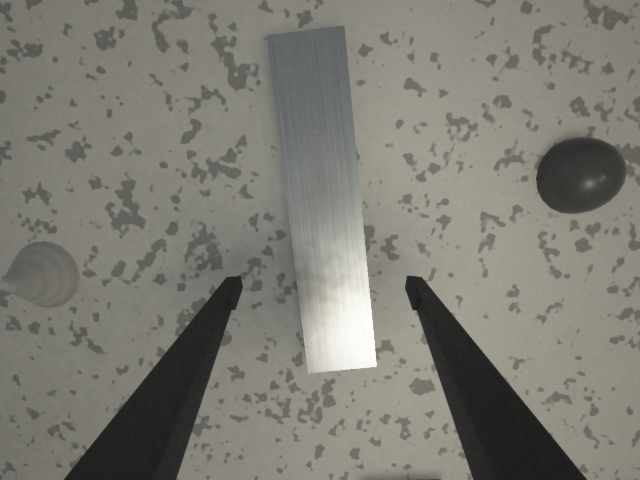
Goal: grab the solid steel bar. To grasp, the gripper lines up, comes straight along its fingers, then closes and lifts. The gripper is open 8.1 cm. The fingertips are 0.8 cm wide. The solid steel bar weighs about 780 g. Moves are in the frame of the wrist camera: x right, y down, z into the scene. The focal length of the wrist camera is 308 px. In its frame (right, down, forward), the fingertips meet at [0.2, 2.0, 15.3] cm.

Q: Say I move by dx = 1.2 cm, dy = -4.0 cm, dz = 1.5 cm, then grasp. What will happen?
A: It's held firmly, and lifts cleanly.

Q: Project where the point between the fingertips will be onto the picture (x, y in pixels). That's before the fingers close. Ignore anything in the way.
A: [345, 204]
